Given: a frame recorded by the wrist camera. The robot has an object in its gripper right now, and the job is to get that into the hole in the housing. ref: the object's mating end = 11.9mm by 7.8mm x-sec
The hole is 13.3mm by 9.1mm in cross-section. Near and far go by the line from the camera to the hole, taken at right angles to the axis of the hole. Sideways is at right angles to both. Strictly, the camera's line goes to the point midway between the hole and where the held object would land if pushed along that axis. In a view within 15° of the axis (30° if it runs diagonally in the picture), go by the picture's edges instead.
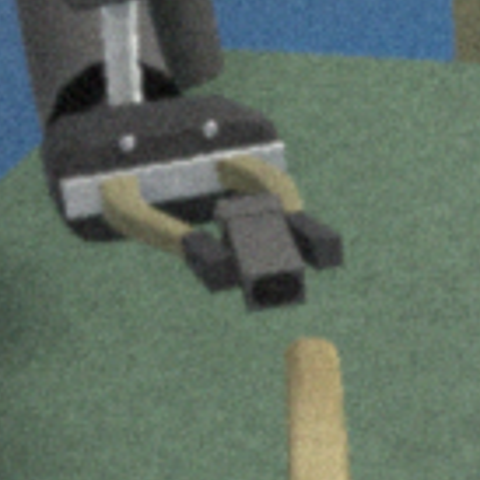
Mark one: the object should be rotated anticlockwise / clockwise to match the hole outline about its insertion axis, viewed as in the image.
anticlockwise
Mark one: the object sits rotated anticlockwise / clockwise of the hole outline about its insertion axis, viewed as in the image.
clockwise
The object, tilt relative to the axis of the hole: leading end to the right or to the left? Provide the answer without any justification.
Right
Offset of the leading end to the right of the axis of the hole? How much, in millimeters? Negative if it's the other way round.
+2.7
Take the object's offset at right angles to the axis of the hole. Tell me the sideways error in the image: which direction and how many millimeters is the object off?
Right, 2.7 mm
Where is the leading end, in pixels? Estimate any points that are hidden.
x=309, y=346
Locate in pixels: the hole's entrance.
x=276, y=290
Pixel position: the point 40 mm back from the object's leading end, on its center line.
x=317, y=453
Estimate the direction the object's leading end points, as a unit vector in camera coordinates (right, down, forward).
[0.03, -0.50, 0.86]
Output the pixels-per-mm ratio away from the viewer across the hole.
3.4
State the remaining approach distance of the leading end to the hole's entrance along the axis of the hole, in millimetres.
29.8 mm
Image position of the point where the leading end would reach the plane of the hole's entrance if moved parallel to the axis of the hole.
x=286, y=288
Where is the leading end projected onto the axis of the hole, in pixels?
x=298, y=348
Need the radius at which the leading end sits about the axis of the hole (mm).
2.7 mm
